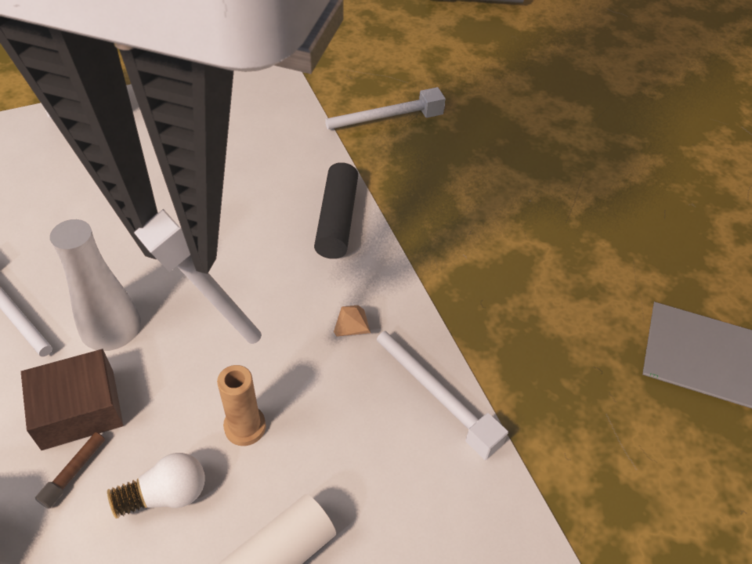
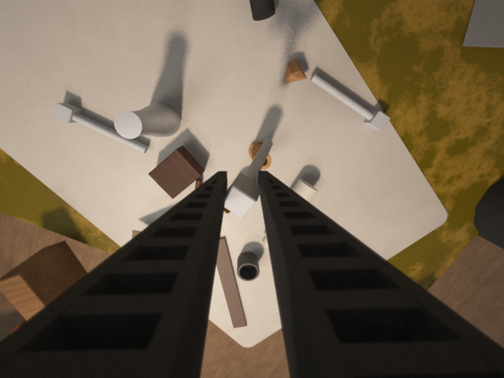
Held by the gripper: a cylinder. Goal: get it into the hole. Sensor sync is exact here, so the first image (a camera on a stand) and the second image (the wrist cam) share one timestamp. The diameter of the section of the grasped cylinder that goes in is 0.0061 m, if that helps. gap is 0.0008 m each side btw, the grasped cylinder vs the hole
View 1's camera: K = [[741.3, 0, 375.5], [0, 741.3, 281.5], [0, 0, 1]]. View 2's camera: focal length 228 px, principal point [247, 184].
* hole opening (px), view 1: [234, 379]
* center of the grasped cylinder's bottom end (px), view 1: [254, 336]
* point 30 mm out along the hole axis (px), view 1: [224, 335]
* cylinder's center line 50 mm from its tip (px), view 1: [190, 266]
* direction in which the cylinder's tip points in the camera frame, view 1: [0.28, 0.51, 0.81]
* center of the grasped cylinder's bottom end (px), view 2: [268, 143]
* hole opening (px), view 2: [262, 161]
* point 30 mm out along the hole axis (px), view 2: [266, 172]
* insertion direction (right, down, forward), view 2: [-0.02, -0.31, 0.95]
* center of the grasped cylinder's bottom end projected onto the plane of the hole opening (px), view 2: [266, 141]
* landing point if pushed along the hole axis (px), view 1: [256, 351]

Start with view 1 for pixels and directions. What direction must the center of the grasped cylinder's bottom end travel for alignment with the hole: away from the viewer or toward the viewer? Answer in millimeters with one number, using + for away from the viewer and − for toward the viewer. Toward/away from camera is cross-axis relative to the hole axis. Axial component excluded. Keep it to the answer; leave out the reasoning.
-10.3

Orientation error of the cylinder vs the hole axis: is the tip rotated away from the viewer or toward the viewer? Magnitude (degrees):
away, 1 deg

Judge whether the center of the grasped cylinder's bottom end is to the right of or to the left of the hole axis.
right

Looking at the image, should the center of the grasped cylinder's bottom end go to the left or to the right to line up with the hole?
left

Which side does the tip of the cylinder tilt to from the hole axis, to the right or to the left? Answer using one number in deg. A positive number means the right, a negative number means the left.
19
